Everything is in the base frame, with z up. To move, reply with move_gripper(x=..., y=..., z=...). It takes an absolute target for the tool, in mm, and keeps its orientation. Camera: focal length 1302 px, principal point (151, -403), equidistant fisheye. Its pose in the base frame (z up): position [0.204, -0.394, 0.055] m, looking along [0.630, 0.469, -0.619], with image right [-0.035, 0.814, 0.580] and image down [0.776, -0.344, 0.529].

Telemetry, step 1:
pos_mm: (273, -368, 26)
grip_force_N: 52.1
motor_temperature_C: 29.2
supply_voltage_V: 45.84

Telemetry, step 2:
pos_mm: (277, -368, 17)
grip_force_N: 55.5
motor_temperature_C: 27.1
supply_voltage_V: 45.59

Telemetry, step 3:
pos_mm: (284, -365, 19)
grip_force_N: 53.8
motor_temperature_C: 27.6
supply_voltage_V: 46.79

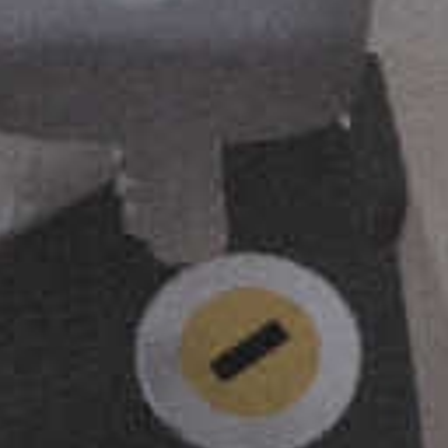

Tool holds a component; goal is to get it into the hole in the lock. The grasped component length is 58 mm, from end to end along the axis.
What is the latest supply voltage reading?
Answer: 46.79 V

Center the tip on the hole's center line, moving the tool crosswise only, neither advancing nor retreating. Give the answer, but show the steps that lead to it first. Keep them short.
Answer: Now at (284, -365, 19)
Move by (0, 3, 8)
x: 284 + 0 = 284
y: -365 + 3 = -362
z: 19 + 8 = 27
So: move_gripper(x=284, y=-362, z=27)

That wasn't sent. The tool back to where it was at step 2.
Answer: move_gripper(x=277, y=-368, z=17)
